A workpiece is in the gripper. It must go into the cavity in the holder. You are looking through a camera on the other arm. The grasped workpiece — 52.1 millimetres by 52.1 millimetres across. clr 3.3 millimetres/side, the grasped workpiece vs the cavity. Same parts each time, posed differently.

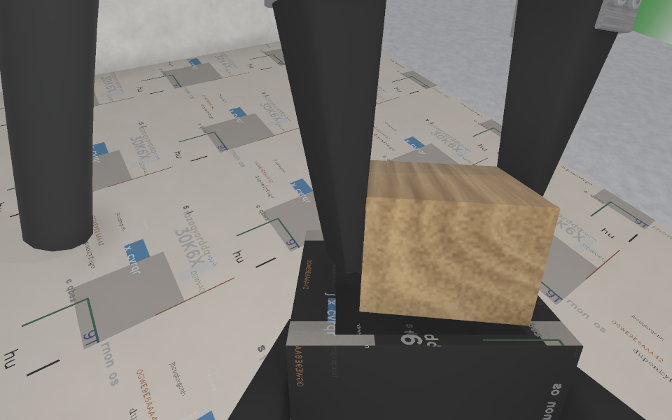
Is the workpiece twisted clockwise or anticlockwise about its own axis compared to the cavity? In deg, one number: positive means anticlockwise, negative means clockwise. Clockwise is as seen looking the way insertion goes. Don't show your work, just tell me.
-5.6

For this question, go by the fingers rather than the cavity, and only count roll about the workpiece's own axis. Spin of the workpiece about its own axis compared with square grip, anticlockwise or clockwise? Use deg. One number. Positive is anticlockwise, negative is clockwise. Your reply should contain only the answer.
-32.0

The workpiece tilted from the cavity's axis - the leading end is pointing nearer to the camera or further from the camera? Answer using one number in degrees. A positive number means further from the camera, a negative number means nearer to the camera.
-2.6

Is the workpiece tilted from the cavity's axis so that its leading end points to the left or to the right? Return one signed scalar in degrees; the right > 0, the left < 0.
-1.1

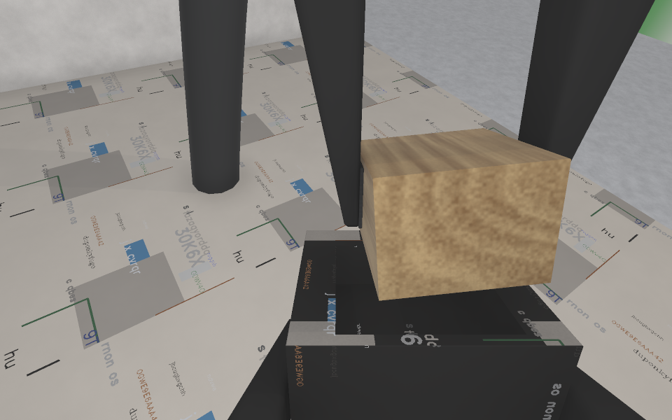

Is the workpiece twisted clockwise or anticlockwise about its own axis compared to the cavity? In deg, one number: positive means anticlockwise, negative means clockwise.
2.9

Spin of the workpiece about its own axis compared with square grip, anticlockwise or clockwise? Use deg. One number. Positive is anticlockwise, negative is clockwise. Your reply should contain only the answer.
1.3

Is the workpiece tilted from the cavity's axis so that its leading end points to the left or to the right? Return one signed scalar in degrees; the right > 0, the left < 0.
4.9

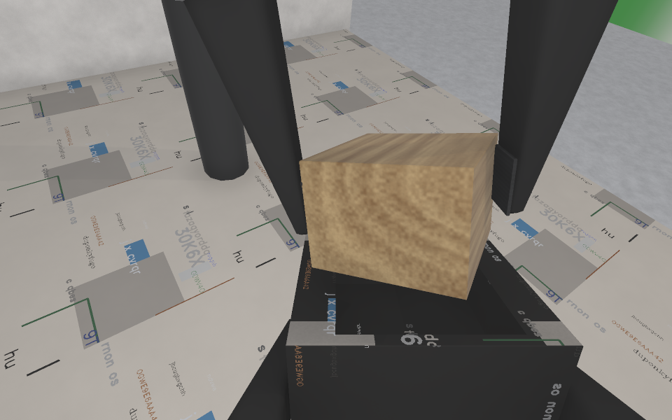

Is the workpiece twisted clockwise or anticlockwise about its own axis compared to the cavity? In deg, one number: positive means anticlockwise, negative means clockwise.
-28.8

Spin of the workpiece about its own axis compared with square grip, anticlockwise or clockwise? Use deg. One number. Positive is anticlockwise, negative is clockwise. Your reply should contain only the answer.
-28.3

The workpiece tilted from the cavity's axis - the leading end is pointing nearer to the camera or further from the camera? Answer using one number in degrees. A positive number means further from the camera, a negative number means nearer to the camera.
-0.5

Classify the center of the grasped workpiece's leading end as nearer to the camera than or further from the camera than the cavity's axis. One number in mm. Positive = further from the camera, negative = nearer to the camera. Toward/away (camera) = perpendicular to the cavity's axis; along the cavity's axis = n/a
2

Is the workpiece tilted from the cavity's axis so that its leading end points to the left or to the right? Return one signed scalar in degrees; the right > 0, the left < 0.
4.9

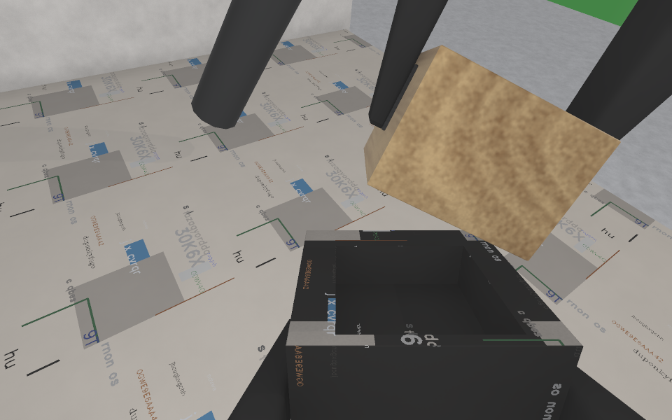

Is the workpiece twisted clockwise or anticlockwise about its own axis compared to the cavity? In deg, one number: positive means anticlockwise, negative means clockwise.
-3.5

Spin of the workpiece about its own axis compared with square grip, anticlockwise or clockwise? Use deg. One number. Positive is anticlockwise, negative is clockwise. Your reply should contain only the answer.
0.0

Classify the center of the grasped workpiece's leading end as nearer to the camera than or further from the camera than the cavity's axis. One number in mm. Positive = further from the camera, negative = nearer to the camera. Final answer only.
2

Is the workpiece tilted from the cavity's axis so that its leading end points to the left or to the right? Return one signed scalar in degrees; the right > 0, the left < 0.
-24.4

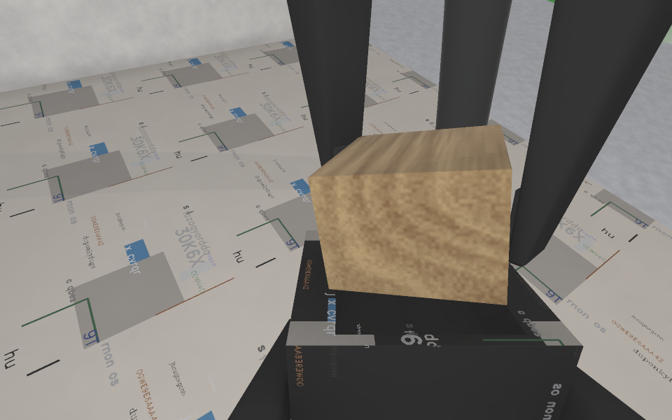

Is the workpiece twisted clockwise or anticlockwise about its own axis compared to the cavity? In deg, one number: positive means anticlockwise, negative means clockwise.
-20.3

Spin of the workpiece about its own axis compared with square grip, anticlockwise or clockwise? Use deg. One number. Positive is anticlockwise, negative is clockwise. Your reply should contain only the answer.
27.7

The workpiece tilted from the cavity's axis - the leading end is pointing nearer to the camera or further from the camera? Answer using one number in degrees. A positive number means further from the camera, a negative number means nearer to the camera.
2.5

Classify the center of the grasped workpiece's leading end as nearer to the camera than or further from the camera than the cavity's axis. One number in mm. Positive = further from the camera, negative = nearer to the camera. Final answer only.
-3

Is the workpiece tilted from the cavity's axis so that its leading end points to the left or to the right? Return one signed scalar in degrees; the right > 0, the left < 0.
8.3

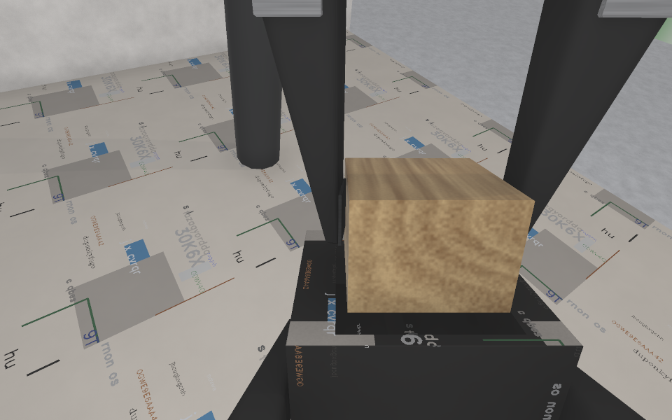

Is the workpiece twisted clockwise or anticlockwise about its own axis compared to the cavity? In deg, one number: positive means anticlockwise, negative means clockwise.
0.0

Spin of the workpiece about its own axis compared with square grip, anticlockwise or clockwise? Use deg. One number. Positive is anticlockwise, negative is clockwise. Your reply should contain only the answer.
7.3

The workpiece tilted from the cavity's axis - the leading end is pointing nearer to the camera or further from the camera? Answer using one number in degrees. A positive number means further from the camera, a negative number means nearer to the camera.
-0.4

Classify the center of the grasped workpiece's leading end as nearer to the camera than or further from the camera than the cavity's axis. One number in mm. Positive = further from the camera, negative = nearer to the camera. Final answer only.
3

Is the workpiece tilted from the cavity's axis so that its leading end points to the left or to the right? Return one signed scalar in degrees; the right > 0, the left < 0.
0.1

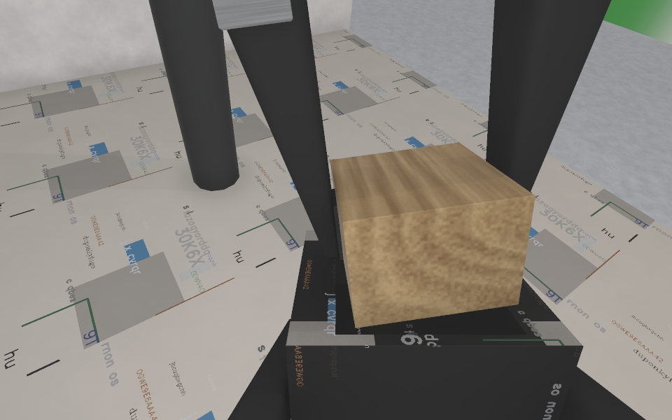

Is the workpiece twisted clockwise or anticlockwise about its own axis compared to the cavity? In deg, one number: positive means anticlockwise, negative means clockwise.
4.3

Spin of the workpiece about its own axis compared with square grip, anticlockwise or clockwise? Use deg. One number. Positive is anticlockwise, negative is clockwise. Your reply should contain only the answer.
2.0

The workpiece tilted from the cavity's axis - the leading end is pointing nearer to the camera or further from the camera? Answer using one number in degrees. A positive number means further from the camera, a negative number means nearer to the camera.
6.5

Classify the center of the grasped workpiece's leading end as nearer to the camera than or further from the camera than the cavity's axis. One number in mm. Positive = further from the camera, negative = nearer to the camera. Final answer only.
1

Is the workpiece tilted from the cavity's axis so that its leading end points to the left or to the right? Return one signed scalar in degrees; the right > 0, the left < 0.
5.1

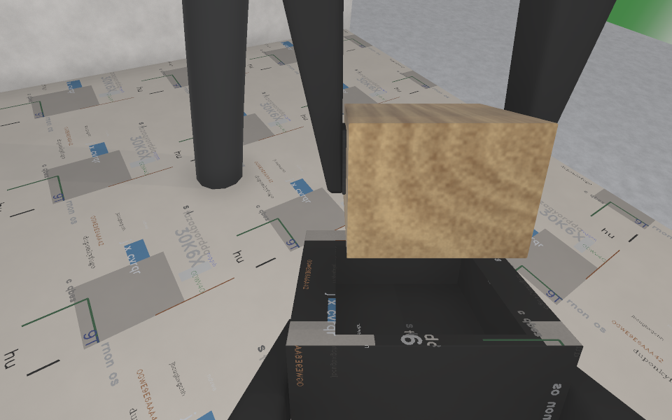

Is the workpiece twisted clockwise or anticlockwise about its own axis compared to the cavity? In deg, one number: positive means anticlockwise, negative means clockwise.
0.0

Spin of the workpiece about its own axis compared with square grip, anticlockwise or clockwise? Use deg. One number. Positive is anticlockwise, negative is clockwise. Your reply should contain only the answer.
0.0

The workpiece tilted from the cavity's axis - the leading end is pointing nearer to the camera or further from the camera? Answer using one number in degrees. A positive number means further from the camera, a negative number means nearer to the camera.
0.0

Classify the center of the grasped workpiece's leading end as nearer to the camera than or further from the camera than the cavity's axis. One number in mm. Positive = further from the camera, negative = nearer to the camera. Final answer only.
0

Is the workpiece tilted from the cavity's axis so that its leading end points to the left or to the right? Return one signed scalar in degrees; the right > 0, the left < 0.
0.0
